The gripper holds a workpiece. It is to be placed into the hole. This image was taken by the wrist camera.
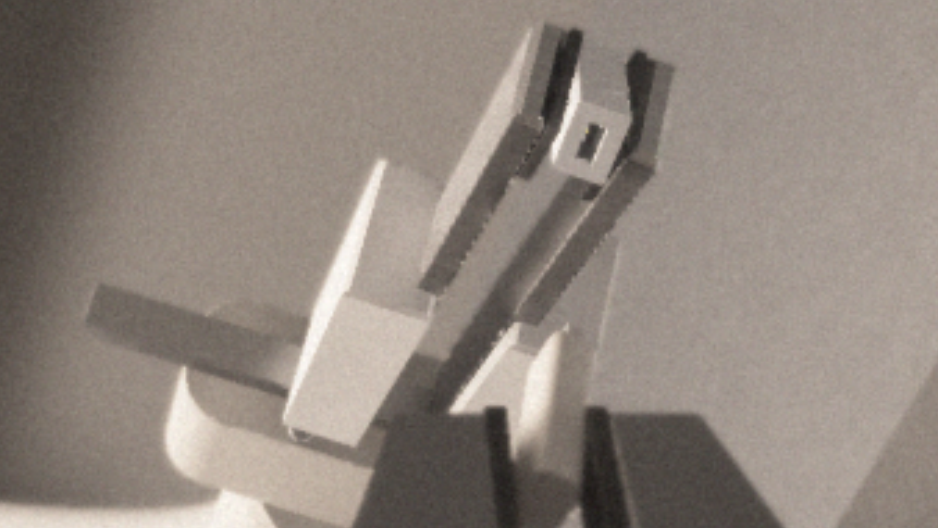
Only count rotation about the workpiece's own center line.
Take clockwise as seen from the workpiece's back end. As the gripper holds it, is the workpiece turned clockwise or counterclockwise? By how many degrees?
26 degrees clockwise
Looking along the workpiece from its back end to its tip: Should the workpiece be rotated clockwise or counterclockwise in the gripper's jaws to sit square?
Counterclockwise
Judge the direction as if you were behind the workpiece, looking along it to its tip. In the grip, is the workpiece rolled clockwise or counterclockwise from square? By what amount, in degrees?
26 degrees clockwise
